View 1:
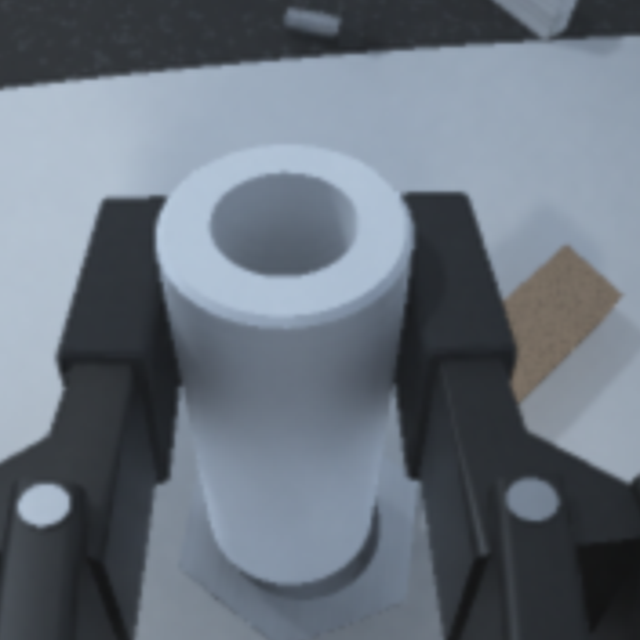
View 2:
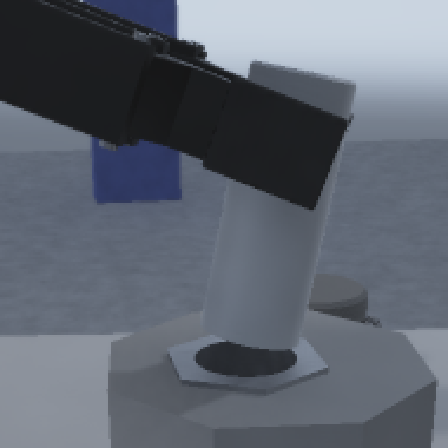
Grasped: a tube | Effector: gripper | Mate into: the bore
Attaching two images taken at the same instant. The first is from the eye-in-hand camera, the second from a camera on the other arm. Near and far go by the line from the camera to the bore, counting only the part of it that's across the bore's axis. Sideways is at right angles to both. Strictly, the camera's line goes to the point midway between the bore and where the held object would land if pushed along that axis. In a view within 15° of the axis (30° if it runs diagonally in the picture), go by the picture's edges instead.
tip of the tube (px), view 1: (290,510)
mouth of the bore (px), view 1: (302,523)
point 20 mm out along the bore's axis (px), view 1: (314,493)
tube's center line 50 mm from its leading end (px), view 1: (287,345)
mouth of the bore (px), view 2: (246,357)
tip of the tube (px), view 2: (250,332)
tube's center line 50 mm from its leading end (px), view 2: (286,157)
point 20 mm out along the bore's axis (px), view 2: (246,290)
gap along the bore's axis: 0.0066 m
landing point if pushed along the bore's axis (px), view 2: (249,354)
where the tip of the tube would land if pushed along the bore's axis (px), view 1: (287,519)

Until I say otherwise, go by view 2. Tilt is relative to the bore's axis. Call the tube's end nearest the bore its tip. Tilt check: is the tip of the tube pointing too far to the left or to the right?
left

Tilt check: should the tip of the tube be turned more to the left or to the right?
right

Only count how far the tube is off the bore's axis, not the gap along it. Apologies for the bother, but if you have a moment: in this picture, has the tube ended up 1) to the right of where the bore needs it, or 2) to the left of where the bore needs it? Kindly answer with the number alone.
1

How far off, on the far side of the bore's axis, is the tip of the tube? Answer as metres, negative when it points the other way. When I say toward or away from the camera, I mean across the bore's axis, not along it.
0.0026

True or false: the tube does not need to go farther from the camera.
True
